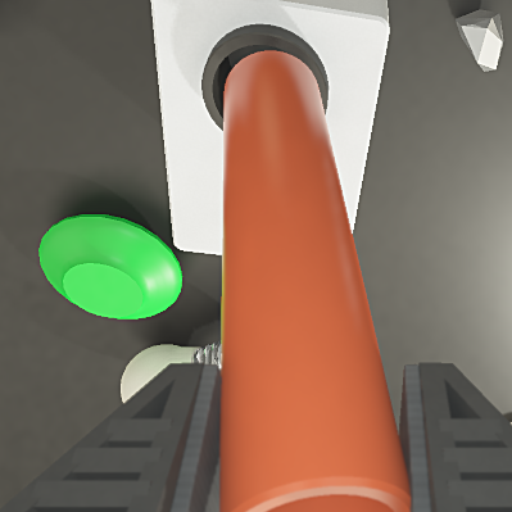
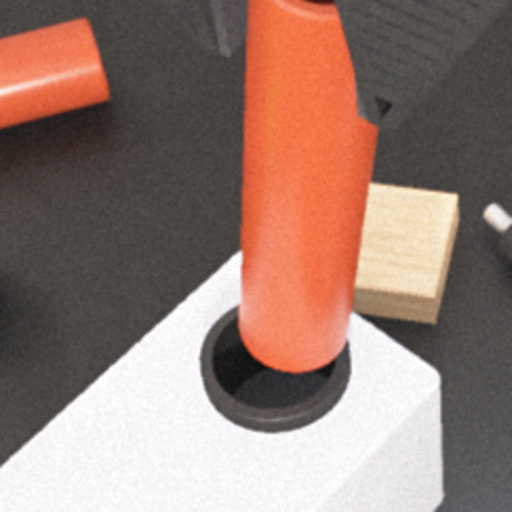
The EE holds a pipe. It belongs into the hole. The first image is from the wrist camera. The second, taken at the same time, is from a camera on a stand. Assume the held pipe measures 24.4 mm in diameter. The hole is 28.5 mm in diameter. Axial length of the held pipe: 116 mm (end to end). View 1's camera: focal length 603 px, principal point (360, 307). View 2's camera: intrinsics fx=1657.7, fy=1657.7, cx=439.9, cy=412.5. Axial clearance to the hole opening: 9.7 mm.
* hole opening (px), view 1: (265, 97)
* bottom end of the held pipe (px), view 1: (272, 98)
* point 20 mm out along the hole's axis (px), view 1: (256, 135)
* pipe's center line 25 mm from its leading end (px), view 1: (278, 148)
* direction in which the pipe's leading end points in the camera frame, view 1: [-0.15, -0.70, 0.69]
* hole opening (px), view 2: (274, 355)
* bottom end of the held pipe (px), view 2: (294, 323)
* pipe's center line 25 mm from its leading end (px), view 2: (299, 263)
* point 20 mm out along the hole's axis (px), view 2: (264, 304)
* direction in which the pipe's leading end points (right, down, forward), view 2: [-0.12, 0.46, 0.88]
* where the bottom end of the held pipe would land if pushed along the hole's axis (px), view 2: (298, 347)
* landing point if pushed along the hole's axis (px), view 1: (276, 80)
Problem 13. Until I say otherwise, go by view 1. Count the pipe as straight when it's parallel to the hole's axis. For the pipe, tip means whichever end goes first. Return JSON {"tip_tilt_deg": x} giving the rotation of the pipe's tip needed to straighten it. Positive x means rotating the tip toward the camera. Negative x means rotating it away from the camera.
{"tip_tilt_deg": 3}
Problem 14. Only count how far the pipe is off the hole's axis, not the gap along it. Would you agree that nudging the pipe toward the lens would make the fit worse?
Yes
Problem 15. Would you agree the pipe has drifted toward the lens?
Yes
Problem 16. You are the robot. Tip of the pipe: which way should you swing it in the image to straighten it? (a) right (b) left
a
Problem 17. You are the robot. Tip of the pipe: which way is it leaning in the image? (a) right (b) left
b
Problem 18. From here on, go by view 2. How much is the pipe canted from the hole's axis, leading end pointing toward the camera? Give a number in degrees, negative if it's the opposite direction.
-5
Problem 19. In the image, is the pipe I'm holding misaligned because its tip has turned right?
No
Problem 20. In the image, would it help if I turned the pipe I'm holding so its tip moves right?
Yes
